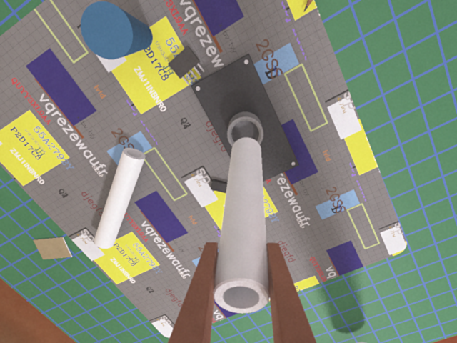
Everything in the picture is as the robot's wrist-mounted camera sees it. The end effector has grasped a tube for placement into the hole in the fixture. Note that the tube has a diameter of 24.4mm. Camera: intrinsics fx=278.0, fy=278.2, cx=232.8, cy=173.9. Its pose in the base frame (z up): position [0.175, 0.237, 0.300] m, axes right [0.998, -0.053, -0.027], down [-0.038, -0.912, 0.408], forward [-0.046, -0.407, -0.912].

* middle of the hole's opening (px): (245, 134)
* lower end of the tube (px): (246, 150)
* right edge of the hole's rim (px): (259, 134)
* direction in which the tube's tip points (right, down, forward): [0.06, -0.54, 0.84]
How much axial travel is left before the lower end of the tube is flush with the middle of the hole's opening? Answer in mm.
Can't tell exactly from this far: roughly 40 to 68 mm. A closer look would settle it.
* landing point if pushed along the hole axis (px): (245, 135)
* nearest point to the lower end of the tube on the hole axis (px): (245, 149)
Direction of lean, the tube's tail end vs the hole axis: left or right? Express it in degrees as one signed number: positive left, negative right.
2
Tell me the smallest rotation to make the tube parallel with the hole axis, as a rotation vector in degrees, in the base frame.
[-8, 2, 0]
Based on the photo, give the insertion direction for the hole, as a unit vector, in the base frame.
[0.00, 0.00, -1.00]
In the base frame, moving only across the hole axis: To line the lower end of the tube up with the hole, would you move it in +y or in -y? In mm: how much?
+y, 1.2 mm
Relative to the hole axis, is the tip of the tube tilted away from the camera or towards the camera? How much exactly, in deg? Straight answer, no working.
towards, 8 degrees
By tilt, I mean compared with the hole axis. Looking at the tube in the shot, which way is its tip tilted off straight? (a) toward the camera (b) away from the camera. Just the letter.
a
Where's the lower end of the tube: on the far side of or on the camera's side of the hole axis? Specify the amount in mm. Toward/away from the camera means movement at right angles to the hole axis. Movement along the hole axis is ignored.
far side, 1.2 mm
